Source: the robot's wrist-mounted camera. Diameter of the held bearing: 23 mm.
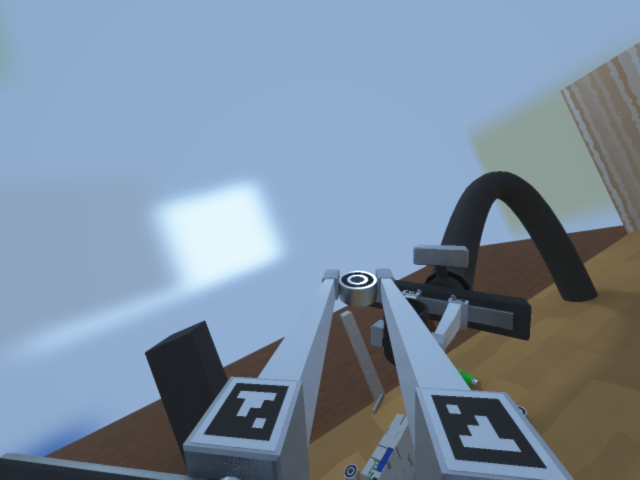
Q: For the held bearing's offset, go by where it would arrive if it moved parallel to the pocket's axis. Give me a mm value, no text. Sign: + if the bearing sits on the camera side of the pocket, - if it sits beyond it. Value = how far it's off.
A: 14.7
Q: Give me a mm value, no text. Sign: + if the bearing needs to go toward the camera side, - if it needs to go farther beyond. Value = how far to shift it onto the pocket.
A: -14.7
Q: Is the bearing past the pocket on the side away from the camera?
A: No
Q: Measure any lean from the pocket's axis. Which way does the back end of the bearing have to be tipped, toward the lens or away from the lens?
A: Away from the lens
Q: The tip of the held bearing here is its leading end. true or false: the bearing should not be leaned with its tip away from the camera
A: true
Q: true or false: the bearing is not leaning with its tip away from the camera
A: false
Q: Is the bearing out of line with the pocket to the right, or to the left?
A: left
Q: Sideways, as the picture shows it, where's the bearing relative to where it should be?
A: Too far left
